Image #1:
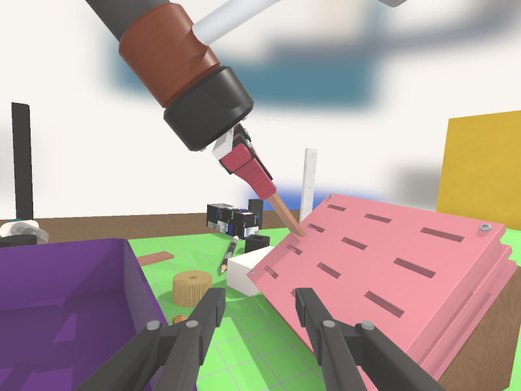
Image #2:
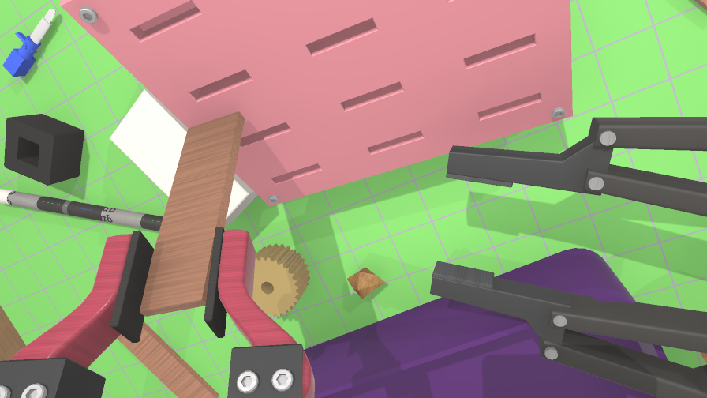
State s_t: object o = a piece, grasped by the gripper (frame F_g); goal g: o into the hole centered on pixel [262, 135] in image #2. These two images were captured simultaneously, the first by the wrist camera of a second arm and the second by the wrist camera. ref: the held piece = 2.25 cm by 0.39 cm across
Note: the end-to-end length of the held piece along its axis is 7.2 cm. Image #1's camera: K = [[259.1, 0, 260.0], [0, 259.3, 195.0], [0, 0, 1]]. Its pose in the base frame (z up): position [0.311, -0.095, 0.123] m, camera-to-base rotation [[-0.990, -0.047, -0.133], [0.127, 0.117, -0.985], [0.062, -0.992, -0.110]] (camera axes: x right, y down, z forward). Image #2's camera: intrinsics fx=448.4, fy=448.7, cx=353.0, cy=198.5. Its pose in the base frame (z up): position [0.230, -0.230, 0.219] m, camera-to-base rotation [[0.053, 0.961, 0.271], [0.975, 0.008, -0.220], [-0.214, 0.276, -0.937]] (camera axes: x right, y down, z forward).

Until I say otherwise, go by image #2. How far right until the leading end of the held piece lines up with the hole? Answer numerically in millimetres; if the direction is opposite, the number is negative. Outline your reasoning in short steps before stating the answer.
Tip at (216, 122), hole at (262, 135)
Gap along the axis ≈ 1.5 mm
Pushed straight in, it lands at (216, 120)
Its miss has a component of 47.6 px left
Scale that way ≈ 2.71 px/mm
Offset = 47.6 / 2.71 = 17.6 mm
Answer: 17.6

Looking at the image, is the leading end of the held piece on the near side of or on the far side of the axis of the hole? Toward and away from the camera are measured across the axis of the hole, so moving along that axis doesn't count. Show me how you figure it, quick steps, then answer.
Image #2: tip at (216, 122), hole at (262, 135)
Image #1: tip at (297, 233), hole at (293, 249)
Let g be the gap along the axis, d the offset away from image #2's camera, and s the offset to the right in image #2
s ≈ -17.6 mm
In image #2 it looks -2.7 mm out along the axis: 0.73 g + 0.68 d + 0.05 s = -2.7
In image #1 it looks 11.6 mm across the axis (right is positive): -0.9 d - 0.44 s = 11.6
Solving: g = 1.5 mm, d = -4.3 mm
Answer: Near side

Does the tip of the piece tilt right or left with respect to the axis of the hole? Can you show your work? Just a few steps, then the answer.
Tip at (216, 122)
50 mm back along its center line: (189, 239)
If it were straight, that would be at (195, 239)
The difference has a component of 6.8 px left
At about 3.43 px/mm, that's 6.8 / 3.43 = 2.0 mm
Its tail end leans asin(2.0 / 50) = 2° that way, so its tip points right
Answer: Right

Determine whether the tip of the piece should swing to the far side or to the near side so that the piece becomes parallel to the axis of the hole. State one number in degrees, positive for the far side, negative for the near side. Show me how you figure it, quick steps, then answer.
If it were straight, the piece would be seen about 46° from end-on
It's seen about 47° from end-on
Its tail end leans 47 - 46 = 1° to the far side, so its tip points to the near side
Answer: 1

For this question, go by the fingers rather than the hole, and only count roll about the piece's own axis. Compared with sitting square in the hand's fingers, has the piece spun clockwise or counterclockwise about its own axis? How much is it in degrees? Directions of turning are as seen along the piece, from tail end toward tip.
23 degrees counterclockwise
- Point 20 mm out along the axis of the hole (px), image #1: (281, 232)
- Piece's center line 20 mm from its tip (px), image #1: (286, 216)
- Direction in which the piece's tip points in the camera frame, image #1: [0.56, 0.77, 0.31]
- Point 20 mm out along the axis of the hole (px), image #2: (259, 175)
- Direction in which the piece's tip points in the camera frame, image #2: [-0.01, -0.82, 0.58]
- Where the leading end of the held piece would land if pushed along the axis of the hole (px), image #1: (298, 234)

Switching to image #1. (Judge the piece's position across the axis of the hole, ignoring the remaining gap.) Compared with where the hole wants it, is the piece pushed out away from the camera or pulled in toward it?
Pushed out

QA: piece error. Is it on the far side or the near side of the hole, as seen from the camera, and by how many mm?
Far side, 14.2 mm
